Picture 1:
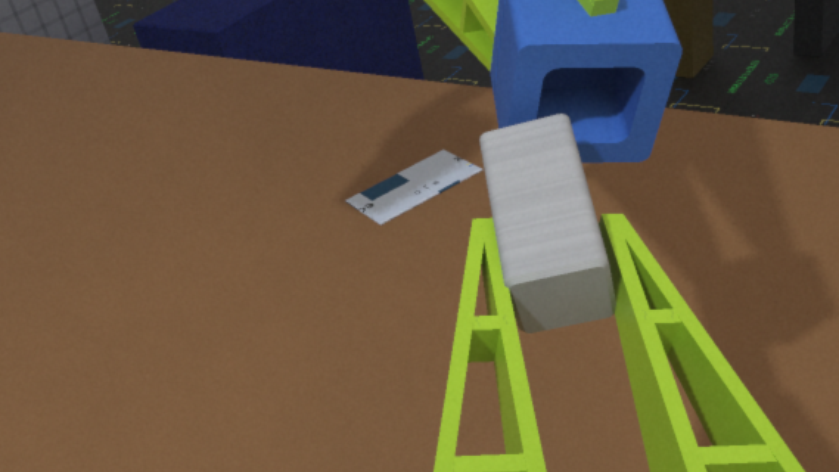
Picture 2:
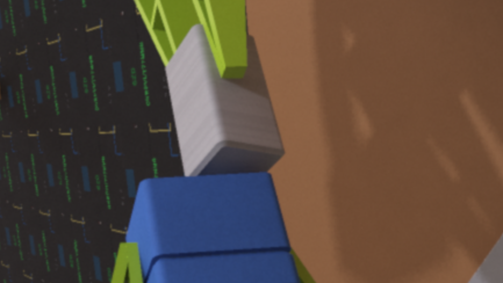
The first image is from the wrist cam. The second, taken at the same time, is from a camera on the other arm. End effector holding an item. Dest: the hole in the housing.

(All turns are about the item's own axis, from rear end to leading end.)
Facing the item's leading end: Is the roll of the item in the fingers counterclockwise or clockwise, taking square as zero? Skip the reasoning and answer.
Clockwise
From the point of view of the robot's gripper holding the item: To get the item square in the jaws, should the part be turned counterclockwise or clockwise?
Clockwise
